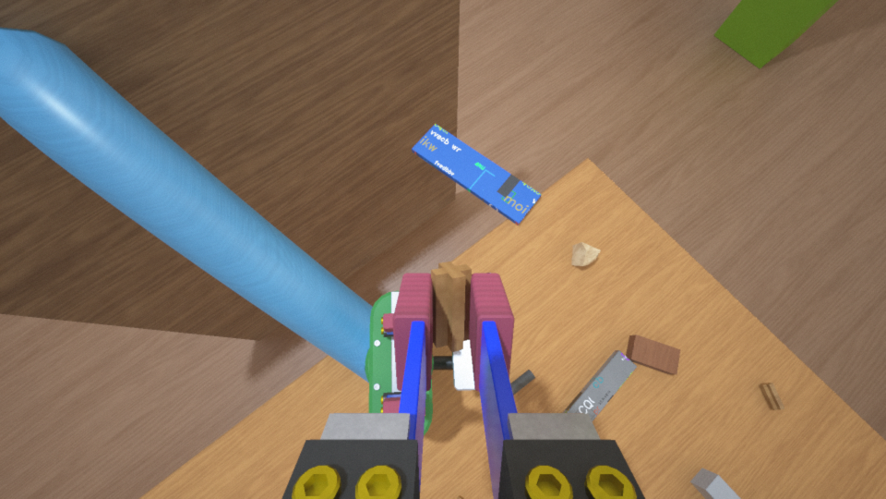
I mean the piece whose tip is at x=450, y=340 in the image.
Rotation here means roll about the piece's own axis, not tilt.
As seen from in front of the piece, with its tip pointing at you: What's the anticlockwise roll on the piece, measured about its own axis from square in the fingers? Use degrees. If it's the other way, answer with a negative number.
-21
